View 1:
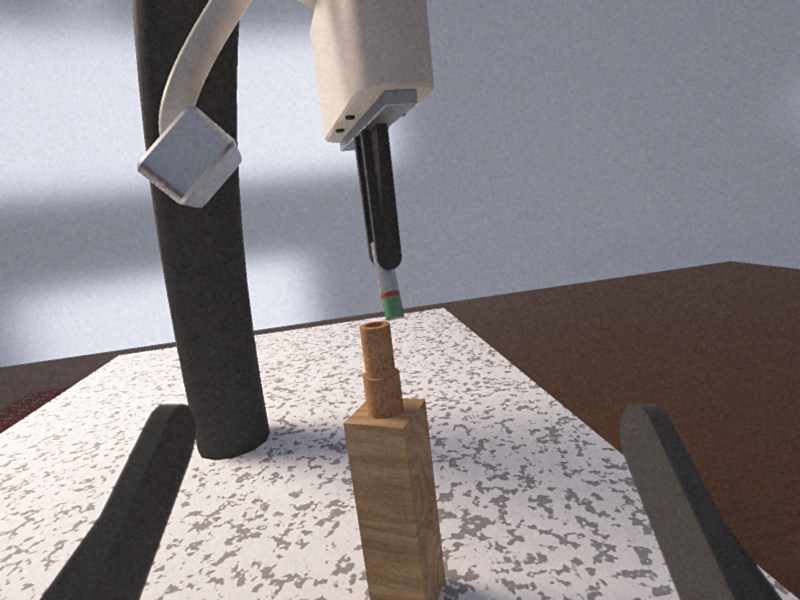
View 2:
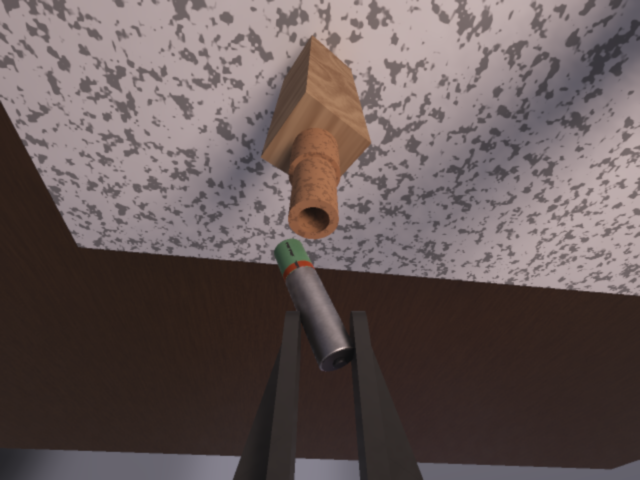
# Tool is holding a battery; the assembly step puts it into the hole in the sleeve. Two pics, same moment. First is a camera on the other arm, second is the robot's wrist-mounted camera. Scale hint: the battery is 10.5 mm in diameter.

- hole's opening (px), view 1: (374, 324)
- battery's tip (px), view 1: (395, 318)
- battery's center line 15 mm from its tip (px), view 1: (389, 292)
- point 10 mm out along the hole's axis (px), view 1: (372, 307)
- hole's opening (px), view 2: (313, 220)
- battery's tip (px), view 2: (288, 249)
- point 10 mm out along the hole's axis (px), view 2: (312, 239)
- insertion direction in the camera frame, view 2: [0.00, -0.67, 0.74]
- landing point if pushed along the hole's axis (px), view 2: (288, 242)
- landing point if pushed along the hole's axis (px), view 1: (396, 325)
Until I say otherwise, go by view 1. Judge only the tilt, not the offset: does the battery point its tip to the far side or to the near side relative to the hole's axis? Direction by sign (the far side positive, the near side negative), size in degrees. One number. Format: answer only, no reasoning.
-21
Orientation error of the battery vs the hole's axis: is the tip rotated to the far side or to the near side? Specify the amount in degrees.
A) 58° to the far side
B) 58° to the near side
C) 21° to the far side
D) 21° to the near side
D
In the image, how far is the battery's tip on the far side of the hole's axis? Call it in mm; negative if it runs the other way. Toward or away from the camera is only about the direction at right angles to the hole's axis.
-6.7
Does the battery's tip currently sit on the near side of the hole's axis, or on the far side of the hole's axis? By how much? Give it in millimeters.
6.7 mm to the near side
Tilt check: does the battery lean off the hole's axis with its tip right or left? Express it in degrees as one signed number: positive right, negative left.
+4
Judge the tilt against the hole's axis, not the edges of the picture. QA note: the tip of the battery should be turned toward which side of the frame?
Left
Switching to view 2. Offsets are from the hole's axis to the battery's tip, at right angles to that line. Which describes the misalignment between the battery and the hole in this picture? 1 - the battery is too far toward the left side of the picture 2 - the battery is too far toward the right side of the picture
1
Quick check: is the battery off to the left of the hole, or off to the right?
It's off to the left.
